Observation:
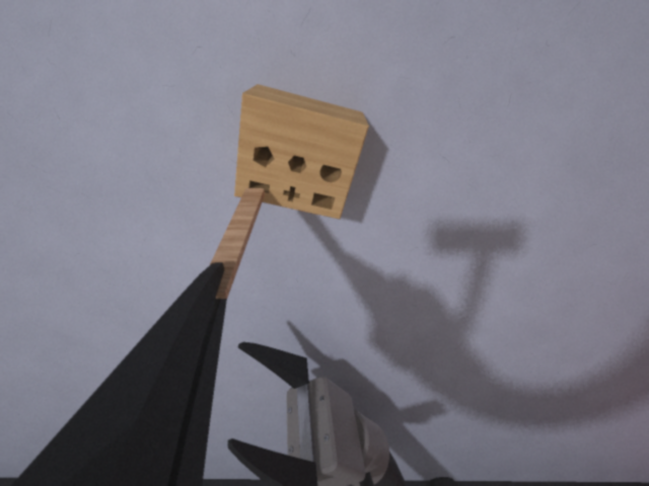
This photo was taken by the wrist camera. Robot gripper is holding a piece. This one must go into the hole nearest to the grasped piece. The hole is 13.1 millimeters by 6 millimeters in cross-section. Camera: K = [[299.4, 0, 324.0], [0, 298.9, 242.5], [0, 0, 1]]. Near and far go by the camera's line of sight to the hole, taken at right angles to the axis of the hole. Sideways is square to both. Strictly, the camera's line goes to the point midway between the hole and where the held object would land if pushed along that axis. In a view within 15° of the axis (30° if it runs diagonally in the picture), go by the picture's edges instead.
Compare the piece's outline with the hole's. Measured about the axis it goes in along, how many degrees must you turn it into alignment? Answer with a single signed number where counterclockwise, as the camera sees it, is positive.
-13 degrees

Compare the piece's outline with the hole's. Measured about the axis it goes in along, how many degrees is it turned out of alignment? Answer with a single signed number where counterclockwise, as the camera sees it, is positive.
+13 degrees

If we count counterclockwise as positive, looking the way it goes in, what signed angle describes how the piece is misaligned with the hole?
13°

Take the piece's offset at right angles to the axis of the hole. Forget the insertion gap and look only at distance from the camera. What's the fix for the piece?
Move it toward the camera.

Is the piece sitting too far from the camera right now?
Yes

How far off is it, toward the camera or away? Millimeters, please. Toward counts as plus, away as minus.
-2.1 mm

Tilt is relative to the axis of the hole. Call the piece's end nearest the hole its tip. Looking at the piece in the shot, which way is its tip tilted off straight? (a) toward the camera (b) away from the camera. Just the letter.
a
